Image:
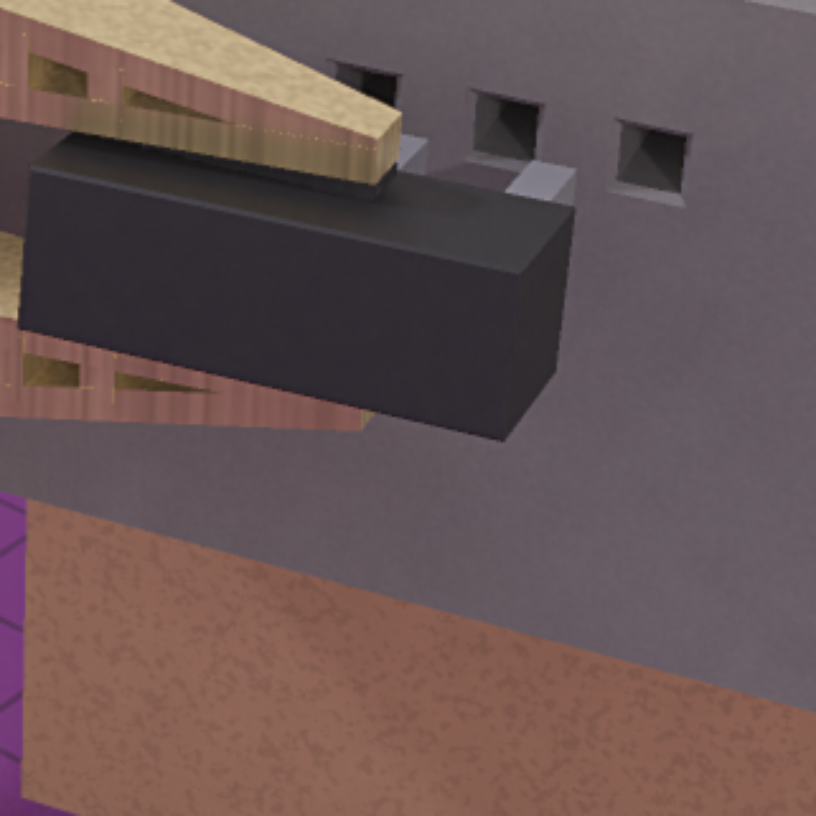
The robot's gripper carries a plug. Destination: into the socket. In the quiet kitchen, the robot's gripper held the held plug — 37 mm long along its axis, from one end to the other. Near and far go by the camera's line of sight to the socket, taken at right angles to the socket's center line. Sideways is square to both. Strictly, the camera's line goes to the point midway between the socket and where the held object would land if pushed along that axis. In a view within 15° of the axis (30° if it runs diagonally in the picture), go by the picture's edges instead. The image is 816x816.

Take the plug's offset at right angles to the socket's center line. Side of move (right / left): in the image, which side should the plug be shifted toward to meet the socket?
Right

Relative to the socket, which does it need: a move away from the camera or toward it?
toward

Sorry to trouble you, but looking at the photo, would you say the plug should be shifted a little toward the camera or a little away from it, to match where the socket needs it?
toward

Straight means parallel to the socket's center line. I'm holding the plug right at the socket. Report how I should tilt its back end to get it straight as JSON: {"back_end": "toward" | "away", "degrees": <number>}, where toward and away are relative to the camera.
{"back_end": "away", "degrees": 8.3}
